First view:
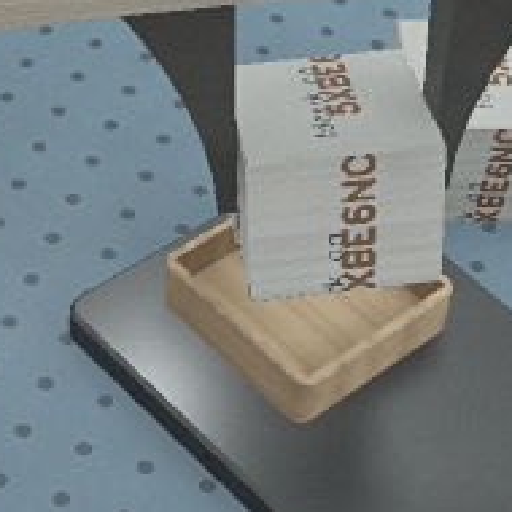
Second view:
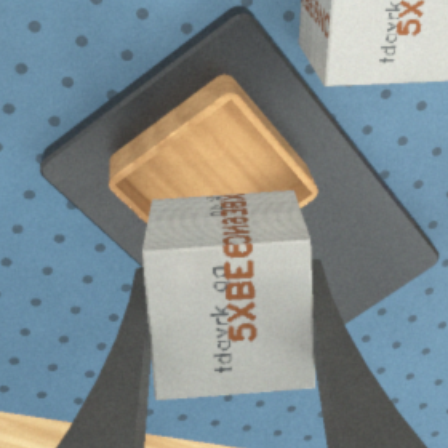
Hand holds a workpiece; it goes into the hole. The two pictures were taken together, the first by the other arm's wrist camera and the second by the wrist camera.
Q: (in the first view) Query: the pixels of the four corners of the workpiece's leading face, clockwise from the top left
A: [228, 200], [398, 181], [437, 280], [253, 301]
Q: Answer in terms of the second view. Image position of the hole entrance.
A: [216, 189]
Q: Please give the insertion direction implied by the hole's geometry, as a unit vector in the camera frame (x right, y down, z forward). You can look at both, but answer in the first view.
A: [-0.07, 0.65, 0.76]
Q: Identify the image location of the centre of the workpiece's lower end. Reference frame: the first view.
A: [329, 239]
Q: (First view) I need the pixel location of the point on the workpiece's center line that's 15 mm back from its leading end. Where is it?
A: [328, 160]
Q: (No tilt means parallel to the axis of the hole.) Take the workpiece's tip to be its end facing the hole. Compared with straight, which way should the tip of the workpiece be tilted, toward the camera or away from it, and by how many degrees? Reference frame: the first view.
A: Away from the camera, 11°
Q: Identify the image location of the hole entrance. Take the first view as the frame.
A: [310, 272]
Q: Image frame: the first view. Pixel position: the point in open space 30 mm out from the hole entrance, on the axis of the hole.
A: [332, 146]
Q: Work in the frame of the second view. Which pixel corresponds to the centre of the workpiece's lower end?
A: [227, 259]
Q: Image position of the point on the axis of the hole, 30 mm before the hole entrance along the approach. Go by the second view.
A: [235, 273]
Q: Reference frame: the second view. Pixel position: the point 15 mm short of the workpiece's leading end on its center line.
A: [229, 293]
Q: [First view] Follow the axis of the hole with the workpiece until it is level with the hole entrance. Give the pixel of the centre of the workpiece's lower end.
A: [317, 304]
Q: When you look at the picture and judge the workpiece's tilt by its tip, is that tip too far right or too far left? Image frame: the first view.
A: The tip is too far right.
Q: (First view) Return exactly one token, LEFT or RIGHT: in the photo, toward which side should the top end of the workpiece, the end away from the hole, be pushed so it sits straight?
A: RIGHT
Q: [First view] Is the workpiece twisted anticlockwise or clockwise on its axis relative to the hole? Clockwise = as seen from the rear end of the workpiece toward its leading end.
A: clockwise
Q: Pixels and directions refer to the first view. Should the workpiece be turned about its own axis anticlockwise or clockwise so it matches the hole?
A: anticlockwise
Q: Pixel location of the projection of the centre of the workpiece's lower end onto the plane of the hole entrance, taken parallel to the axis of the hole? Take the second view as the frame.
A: [217, 215]
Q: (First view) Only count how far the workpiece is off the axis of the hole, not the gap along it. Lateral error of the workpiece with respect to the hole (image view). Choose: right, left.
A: Right
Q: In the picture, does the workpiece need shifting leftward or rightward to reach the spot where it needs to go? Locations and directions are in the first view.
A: It needs shifting leftward.
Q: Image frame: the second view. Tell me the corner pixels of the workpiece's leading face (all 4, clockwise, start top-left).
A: [154, 200], [291, 191], [296, 315], [164, 325]
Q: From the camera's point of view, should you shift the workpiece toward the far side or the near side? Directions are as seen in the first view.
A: The far side
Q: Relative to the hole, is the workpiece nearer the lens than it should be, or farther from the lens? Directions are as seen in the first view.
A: Nearer
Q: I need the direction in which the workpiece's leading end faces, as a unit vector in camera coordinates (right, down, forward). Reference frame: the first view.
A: [0.05, 0.79, 0.61]
